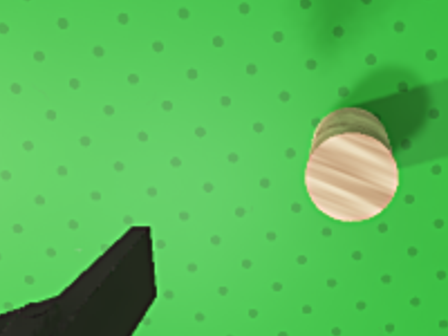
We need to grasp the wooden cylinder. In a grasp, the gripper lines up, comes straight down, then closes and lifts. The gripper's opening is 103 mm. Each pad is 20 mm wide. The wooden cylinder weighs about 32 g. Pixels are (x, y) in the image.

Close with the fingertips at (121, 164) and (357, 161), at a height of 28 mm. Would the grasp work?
No.
